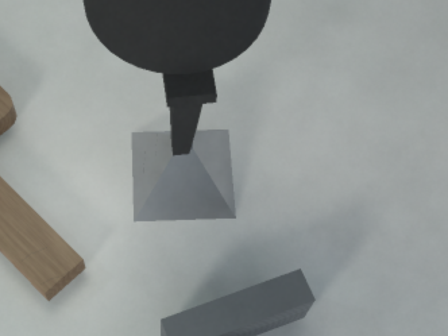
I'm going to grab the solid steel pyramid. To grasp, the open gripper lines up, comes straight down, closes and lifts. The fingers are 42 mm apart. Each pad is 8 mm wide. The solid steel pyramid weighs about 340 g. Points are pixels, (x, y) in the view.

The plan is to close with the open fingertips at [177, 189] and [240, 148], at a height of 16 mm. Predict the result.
A finger hits the solid steel pyramid on the way in.
